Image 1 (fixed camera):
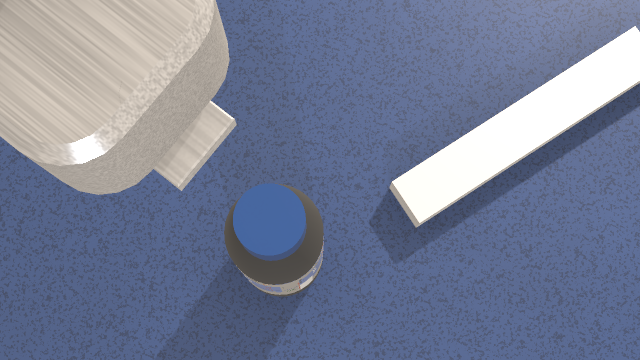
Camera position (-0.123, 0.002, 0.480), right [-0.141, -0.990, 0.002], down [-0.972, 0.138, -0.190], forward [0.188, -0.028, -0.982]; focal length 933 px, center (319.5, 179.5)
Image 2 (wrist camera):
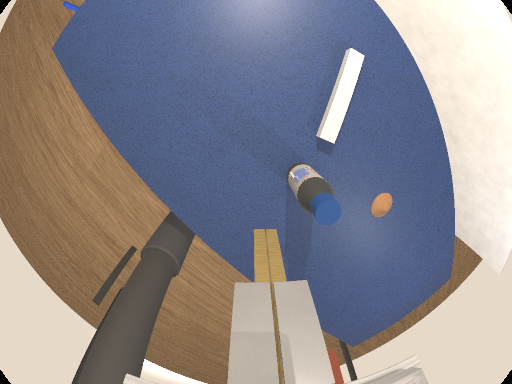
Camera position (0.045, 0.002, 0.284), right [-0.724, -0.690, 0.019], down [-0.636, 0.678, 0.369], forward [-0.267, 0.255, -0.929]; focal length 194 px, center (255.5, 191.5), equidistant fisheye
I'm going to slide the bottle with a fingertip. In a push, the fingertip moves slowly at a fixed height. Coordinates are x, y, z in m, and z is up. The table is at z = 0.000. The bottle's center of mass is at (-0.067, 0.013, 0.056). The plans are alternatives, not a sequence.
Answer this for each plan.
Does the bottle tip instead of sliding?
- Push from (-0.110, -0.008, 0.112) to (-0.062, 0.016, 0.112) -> Yes.
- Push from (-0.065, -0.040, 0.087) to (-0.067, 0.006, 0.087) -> Yes.
